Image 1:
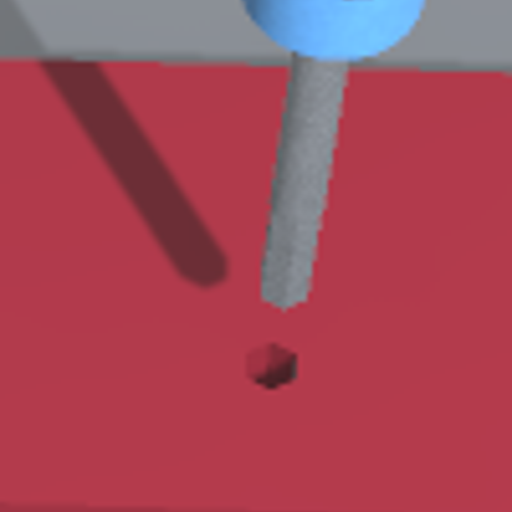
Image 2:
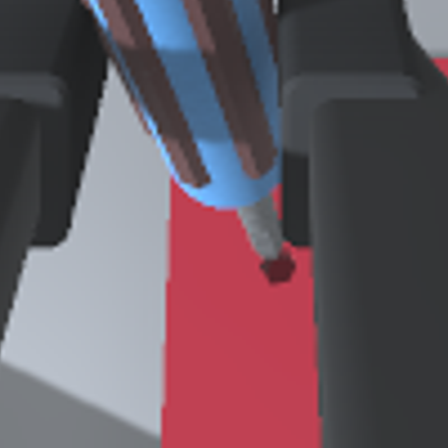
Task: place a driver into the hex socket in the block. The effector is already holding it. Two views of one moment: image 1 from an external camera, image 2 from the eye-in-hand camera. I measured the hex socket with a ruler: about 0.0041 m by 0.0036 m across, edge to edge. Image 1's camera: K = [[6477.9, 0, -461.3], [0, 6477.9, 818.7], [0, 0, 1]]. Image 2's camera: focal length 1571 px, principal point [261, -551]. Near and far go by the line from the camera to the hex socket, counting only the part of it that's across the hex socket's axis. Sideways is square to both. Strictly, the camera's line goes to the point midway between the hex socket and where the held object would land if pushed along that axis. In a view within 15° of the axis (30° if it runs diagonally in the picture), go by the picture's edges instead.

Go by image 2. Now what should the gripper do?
It's lined up and straight, so slide it straight in.
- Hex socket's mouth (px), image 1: [271, 365]
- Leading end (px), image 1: [283, 289]
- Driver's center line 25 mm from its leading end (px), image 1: [319, 63]
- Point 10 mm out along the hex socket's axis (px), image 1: [283, 281]
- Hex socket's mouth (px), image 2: [278, 265]
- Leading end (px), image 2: [268, 241]
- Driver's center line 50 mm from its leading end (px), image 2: [205, 67]
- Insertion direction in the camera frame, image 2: [0.11, 0.66, 0.74]
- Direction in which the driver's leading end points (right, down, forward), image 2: [0.10, 0.66, 0.75]
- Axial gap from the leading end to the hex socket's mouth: 9.3 mm
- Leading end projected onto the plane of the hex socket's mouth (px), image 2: [277, 265]
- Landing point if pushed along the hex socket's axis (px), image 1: [271, 367]
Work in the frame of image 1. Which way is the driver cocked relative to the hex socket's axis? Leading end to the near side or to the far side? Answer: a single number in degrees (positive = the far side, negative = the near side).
0
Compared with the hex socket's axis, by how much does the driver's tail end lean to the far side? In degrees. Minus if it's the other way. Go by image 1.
0
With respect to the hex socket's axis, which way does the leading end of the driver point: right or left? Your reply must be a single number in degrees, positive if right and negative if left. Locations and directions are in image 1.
0
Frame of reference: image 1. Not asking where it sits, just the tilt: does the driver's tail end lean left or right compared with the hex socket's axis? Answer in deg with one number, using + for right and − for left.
0
